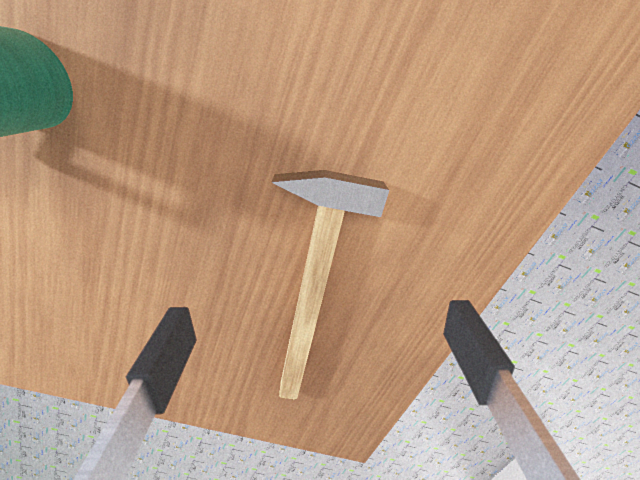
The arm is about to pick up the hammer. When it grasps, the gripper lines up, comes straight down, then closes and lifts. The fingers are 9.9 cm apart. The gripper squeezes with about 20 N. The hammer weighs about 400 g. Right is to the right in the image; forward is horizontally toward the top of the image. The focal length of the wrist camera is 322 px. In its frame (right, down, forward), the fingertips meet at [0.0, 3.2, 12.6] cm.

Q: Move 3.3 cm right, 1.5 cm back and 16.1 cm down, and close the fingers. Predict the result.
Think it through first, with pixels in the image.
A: Open fingertips: [297, 208] and [412, 206]
Their height above the table: 1.5 cm
Way in: clear.
The fingers overlap it by 1.0 cm from their tips.
Width at the pads: 5.7 cm
Once gripped, the pads press on it about 15° from head-on.
Weight: about 400 g
Center of mass: [333, 212], 1.5 cm horizontally from the middle of where it's gripped
The pads can hold that.
Answer: It's held firmly, and lifts cleanly.
